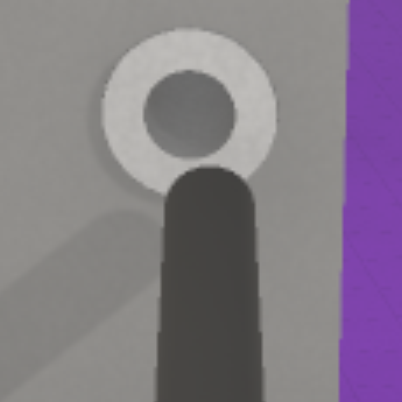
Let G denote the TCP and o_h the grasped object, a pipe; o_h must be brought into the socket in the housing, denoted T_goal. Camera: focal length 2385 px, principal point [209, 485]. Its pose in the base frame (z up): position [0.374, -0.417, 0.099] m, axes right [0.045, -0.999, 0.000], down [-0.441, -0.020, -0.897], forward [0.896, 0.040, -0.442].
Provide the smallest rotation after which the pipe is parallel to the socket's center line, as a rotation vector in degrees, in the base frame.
[0, 0, -3]
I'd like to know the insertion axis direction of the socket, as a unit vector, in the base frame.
[1.00, 0.00, 0.00]
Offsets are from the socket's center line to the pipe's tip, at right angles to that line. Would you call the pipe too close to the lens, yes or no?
No
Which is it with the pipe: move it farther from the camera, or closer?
Move it closer to the camera, 6 mm.
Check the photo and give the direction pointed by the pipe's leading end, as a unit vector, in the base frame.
[1.00, 0.04, 0.00]
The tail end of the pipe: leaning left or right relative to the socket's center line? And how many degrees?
3 deg right
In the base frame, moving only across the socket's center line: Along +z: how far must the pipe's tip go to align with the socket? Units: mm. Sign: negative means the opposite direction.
6
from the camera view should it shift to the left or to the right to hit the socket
to the left
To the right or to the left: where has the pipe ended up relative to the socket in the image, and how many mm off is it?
To the right, 3 mm
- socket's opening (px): [189, 115]
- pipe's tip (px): [209, 209]
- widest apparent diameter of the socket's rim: 92 px
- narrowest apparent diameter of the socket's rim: 88 px
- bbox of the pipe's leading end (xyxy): [164, 166, 254, 251]
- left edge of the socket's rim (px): [144, 108]
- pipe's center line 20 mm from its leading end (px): [209, 303]
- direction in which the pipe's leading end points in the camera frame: [0.00, -0.44, 0.90]
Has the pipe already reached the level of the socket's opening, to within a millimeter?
no
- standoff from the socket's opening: 5 mm
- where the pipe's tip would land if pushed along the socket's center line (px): [212, 188]
